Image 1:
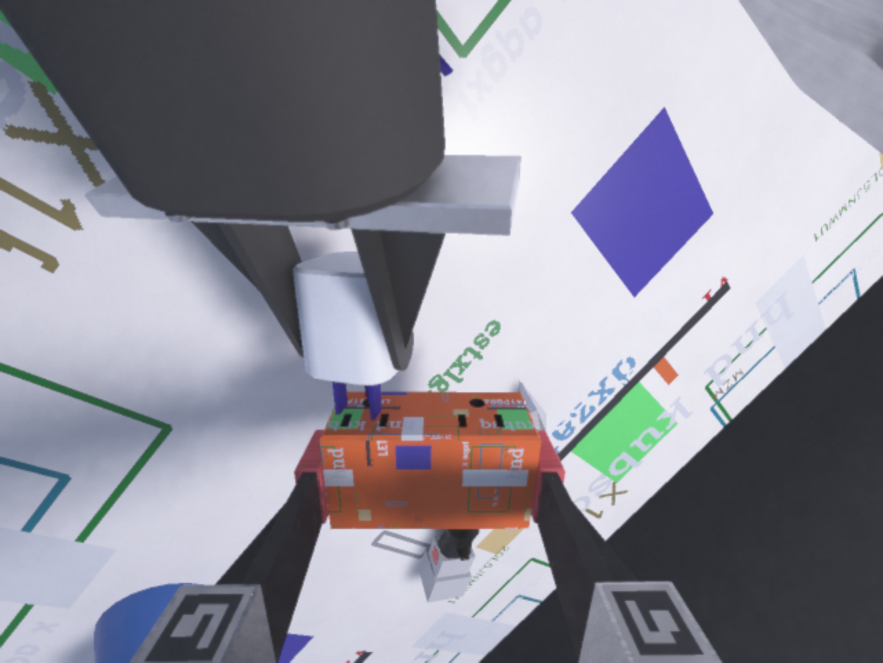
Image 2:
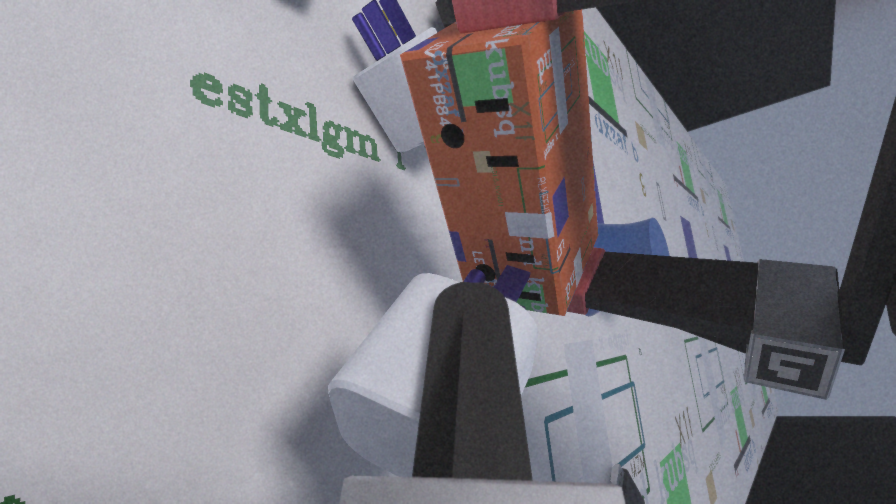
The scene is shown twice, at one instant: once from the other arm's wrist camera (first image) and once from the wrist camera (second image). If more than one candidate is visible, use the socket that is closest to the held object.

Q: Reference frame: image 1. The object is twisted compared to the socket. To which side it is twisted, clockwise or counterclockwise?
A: Clockwise

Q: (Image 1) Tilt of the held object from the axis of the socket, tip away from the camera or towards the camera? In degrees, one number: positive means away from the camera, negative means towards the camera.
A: 0

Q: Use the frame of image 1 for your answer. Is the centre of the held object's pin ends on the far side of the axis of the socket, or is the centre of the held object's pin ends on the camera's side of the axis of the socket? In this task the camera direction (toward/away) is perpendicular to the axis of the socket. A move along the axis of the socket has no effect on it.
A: far side

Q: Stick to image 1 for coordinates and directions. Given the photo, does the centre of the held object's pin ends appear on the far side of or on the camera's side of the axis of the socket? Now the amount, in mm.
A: far side, 2 mm

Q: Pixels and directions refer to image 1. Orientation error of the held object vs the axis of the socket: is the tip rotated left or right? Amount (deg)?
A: 0°

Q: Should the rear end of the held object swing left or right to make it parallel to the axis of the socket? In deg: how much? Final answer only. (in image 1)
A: 0°
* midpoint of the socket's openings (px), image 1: (367, 411)
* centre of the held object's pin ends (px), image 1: (365, 405)
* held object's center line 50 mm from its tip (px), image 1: (355, 264)
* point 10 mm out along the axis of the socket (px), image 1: (366, 386)
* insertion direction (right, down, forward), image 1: [-0.02, 0.93, 0.37]
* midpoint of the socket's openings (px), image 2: (505, 275)
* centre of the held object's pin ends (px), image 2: (498, 281)
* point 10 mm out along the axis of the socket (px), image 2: (490, 299)
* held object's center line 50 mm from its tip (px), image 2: (402, 442)
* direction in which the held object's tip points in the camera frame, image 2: [0.45, -0.59, 0.68]
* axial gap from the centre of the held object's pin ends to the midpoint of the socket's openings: 2 mm
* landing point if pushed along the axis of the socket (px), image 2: (501, 277)
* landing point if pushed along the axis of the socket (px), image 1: (365, 409)
